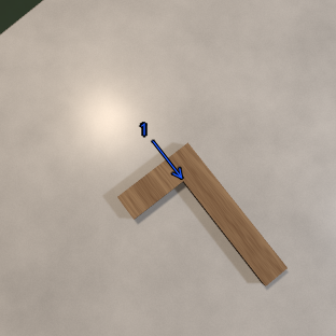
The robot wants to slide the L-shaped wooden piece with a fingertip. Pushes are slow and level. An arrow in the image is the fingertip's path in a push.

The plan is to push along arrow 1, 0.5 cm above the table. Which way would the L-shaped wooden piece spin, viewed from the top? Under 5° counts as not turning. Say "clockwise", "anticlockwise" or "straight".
straight

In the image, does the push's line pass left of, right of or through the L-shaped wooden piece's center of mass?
Through it

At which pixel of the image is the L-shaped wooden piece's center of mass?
[203, 205]

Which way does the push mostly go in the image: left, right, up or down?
down

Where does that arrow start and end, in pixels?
From [153, 141] to [181, 177]
